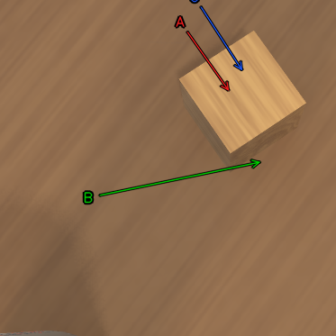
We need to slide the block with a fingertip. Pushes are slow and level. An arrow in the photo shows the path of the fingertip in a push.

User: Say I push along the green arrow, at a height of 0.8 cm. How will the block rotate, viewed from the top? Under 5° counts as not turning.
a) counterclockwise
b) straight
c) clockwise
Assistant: a
